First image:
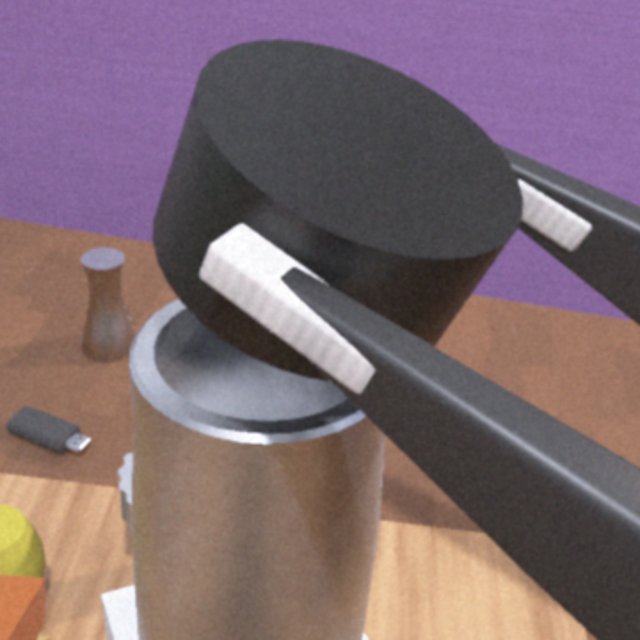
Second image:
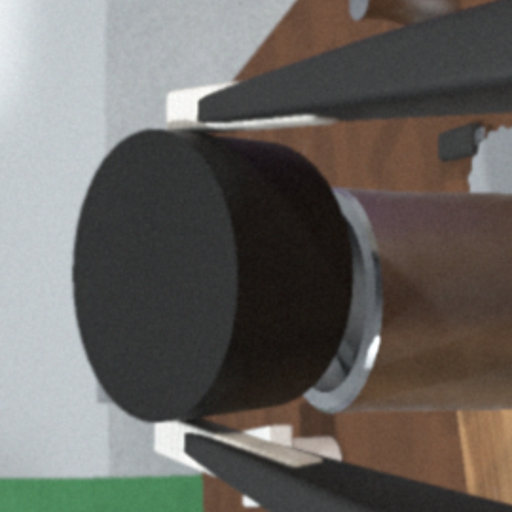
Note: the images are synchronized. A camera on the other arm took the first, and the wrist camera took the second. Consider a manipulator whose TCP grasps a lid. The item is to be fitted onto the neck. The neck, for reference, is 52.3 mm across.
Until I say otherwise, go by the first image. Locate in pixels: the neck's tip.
x=262, y=348
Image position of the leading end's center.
x=302, y=261
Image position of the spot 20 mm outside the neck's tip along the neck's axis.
x=266, y=261
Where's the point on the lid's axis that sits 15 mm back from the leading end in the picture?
x=331, y=201
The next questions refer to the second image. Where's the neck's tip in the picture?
x=322, y=299
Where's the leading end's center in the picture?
x=255, y=274
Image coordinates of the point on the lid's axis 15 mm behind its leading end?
x=201, y=275
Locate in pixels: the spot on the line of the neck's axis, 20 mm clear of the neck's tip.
x=241, y=298
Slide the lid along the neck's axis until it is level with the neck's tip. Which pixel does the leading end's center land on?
x=332, y=276
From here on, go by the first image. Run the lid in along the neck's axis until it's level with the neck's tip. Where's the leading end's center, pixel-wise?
x=296, y=342
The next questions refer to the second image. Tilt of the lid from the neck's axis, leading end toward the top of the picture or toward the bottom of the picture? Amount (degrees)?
2° up
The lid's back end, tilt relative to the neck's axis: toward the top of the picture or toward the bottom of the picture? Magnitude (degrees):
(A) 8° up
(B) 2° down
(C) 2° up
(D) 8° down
B
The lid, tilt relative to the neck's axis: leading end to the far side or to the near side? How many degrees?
20° to the far side
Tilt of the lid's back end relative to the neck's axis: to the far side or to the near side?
near side
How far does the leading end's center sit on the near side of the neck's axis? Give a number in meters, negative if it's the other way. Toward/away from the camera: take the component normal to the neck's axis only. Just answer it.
0.0050
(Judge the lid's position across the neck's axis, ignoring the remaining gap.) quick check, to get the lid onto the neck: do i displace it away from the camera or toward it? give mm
away from the camera, 5.0 mm
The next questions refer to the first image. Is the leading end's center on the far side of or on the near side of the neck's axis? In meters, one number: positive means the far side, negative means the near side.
0.0028
